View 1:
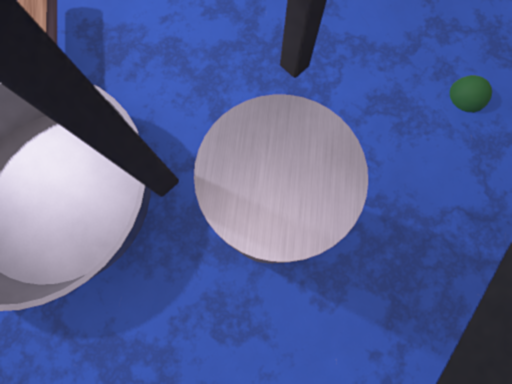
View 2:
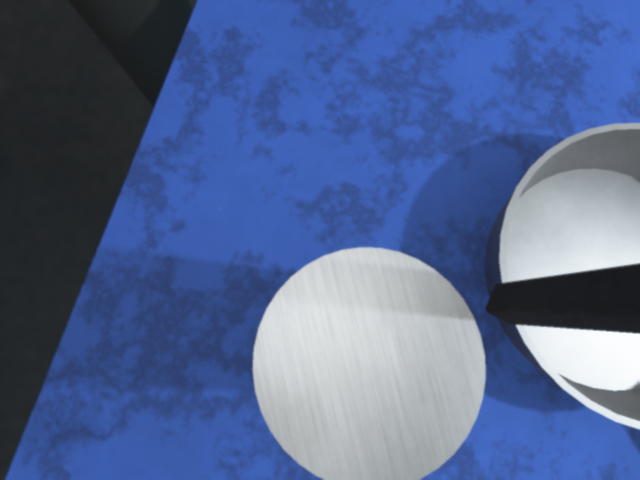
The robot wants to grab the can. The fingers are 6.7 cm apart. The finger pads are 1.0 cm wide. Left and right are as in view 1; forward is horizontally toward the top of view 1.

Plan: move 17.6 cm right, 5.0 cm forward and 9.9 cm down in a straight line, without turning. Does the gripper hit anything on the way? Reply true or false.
true
